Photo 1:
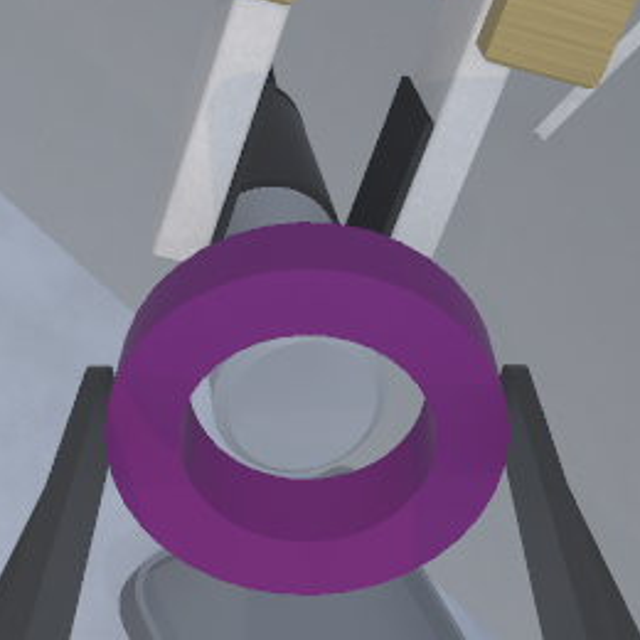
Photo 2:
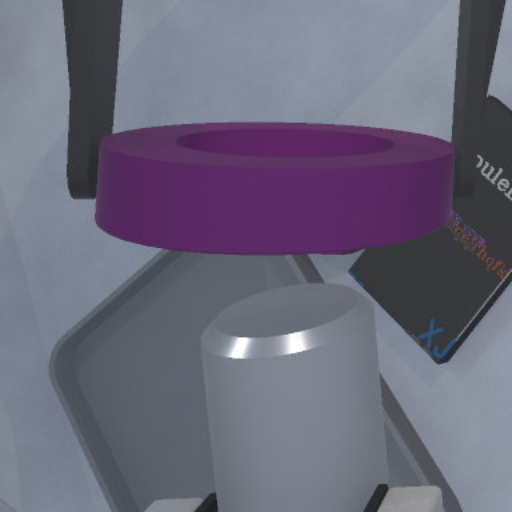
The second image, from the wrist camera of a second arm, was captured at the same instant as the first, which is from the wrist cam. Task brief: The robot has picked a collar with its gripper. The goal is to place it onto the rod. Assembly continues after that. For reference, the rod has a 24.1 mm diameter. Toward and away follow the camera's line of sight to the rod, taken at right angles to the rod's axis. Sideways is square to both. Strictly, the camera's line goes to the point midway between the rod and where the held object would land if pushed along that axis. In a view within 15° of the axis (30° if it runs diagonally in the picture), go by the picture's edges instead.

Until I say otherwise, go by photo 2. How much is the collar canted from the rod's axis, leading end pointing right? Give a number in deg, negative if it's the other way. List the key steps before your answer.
Leading end at (284, 214)
10 mm back along its center line: (289, 137)
If it were straight, that would be at (277, 138)
The difference has a component of 12.4 px right
At about 8.32 px/mm, that's 12.4 / 8.32 = 1.5 mm
Its back end leans asin(1.5 / 10) = 9° that way, so its leading end points left
=> -9
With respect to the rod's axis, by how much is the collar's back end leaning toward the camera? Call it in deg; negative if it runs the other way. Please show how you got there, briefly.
Leading end at (284, 214)
10 mm back along its center line: (289, 137)
If it were straight, that would be at (277, 138)
The difference has a component of 0.6 px away from the camera
At about 1.38 px/mm, that's 0.6 / 1.38 = 0.4 mm
Its back end leans asin(0.4 / 10) = 2° that way, so its leading end points toward the camera
=> -2
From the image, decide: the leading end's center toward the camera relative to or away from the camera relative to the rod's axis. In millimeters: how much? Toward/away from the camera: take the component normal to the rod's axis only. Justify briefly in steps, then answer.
Photo 2: leading end at (284, 214), rod at (288, 308)
Photo 1: leading end at (307, 384), rod at (303, 406)
Let g be the gap along the axis, d the offset away from photo 2's camera, and s the offset to the right in photo 2
s ≈ 0.6 mm
In photo 2 it looks 11.8 mm out along the axis: 0.94 g + 0.34 d = 11.8
In photo 1 it looks -2.2 mm out along the axis: 0.6 g + 0.8 d - 0.08 s = -2.2
Solving: g = 18.6 mm, d = -16.6 mm
=> toward, 16.6 mm
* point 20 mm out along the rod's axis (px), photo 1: (326, 511)
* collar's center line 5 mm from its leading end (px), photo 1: (307, 414)
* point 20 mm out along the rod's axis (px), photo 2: (276, 176)
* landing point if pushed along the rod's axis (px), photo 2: (297, 351)
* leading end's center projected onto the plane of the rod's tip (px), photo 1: (287, 299)
